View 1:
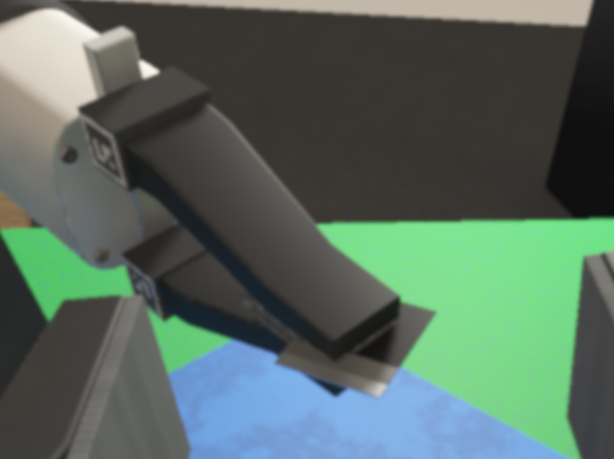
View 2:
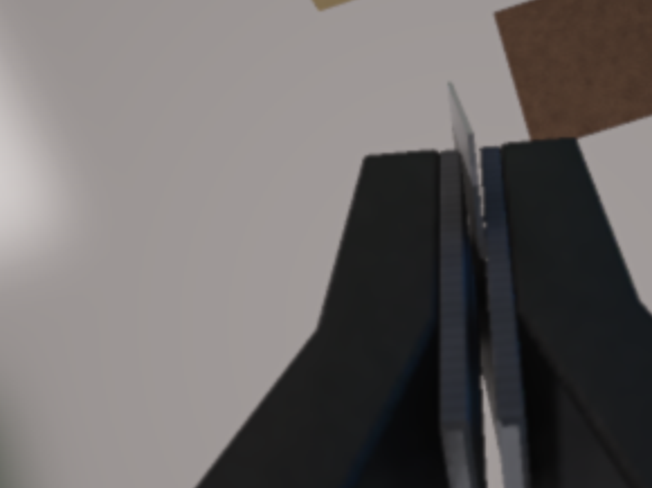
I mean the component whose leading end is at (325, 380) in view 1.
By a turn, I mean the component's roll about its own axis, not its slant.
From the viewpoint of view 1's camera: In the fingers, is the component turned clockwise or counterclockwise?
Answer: Counterclockwise
